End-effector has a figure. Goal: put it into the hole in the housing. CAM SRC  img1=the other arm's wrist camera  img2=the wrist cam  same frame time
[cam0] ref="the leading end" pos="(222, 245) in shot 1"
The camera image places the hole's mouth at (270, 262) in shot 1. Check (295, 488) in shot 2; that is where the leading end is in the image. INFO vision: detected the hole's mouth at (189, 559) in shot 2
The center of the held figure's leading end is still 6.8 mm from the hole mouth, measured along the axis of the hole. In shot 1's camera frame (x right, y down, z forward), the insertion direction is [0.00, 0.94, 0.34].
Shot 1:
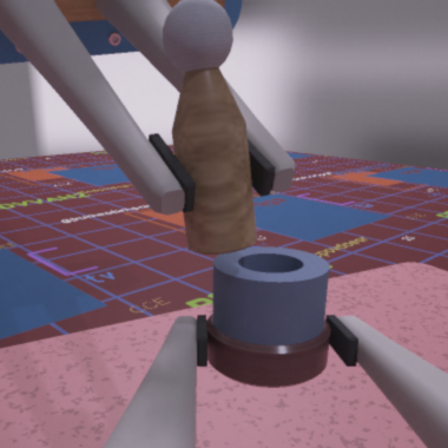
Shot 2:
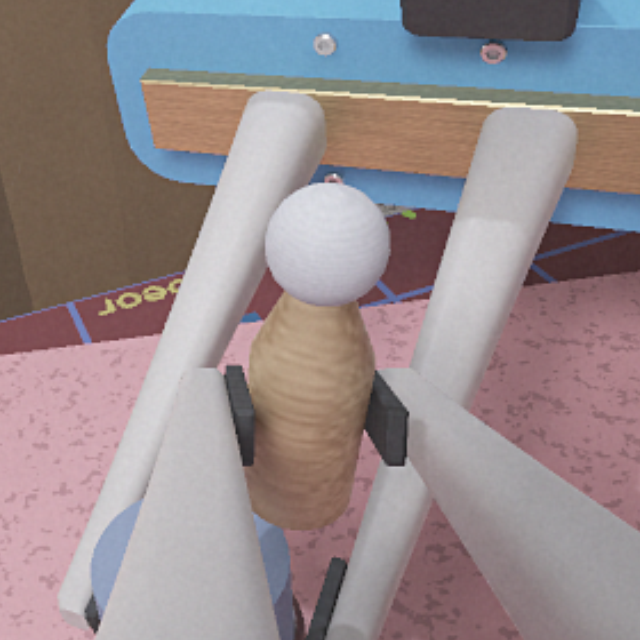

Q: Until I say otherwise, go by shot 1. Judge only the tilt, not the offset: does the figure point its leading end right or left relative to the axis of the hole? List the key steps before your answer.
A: Leading end at (222, 245)
30 mm back along its center line: (203, 85)
If it were straight, that would be at (225, 83)
The difference has a component of 21.8 px left
At about 5.53 px/mm, that's 21.8 / 5.53 = 3.9 mm
Its back end leans asin(3.9 / 30) = 7° that way, so its leading end points right
Answer: right
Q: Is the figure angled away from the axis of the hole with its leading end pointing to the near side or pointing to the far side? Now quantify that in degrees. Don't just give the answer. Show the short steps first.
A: If it were straight, the figure would be seen about 74° from end-on
It's seen about 75° from end-on
Its back end leans 75 - 74 = 1° to the far side, so its leading end points to the near side
Answer: 1° to the near side
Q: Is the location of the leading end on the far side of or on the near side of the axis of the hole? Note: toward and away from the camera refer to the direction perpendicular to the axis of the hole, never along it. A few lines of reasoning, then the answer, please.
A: Shot 1: leading end at (222, 245), hole at (270, 262)
Shot 2: leading end at (295, 488), hole at (189, 559)
Let g be the gap along the axis, d the offset away from shot 1's camera, and s the offset to the right in shot 1
s ≈ -10.2 mm
In shot 1 it looks 3.1 mm out along the axis: 0.95 g + 0.3 d + 0.01 s = 3.1
In shot 2 it looks 6.7 mm out along the axis: 0.64 g - 0.63 d + 0.44 s = 6.7
Solving: g = 6.8 mm, d = -10.9 mm
Answer: near side
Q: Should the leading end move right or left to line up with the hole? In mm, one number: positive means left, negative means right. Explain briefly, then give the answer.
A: Leading end at (222, 245), hole at (270, 262)
Gap along the axis ≈ 6.8 mm
Pushed straight in, it lands at (222, 277)
Its miss has a component of 47.9 px left
Scale that way ≈ 4.7 px/mm
Offset = 47.9 / 4.7 = 10.2 mm
Answer: -10.2
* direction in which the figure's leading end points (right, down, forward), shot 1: [0.13, 0.94, 0.32]
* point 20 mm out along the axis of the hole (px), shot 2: (171, 446)
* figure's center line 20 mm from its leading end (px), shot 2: (310, 373)
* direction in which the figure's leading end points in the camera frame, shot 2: [0.01, 0.76, 0.65]
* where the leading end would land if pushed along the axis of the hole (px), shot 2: (297, 524)
